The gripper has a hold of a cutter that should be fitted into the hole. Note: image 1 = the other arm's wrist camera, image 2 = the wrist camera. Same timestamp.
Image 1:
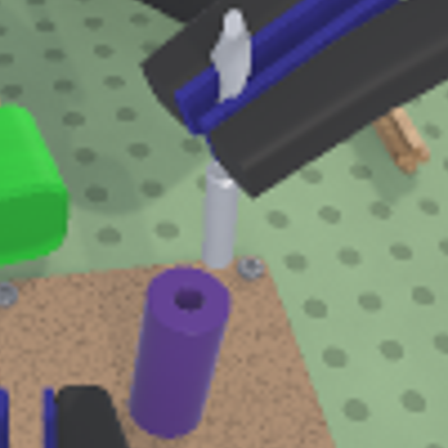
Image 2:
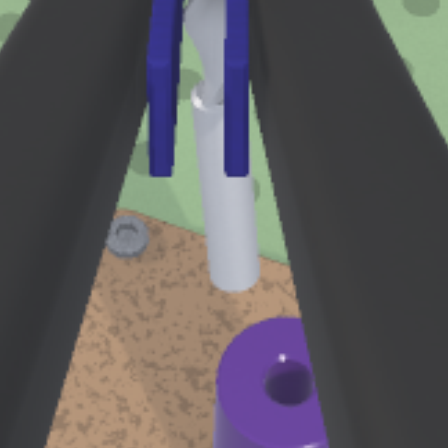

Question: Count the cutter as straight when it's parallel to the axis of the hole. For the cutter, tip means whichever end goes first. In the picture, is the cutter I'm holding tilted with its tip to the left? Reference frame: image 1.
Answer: No
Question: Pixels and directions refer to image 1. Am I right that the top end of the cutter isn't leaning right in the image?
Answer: Yes
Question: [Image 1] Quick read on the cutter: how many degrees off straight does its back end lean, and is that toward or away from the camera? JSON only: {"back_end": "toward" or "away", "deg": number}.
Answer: {"back_end": "toward", "deg": 12}
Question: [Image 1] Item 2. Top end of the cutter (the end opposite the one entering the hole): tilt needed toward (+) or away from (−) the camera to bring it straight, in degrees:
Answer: -12°
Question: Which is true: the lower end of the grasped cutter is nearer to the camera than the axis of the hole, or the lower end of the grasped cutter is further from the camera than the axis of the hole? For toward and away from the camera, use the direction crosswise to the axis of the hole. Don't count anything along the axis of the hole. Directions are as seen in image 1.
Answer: Nearer
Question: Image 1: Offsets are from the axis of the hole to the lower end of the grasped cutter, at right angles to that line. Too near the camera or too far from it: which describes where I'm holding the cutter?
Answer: Too near the camera.
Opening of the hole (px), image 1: [189, 298]
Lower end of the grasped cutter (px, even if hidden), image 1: [217, 257]
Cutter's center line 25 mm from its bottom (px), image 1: [223, 179]
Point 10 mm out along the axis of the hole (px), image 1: [195, 265]
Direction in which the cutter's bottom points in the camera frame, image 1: [0.10, 0.39, 0.91]
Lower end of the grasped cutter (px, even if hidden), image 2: [235, 276]
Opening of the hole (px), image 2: [289, 380]
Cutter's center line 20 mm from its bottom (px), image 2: [222, 145]
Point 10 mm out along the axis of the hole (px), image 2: [294, 340]
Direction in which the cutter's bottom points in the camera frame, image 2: [0.06, 0.81, 0.59]
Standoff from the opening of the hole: 21 mm
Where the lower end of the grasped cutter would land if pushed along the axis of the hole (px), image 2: [229, 363]
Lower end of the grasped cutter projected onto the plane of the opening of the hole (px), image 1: [201, 326]
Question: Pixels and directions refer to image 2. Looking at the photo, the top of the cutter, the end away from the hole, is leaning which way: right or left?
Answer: left
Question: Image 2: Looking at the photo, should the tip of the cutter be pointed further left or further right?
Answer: It should be pointed further left.
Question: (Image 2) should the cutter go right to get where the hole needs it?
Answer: yes
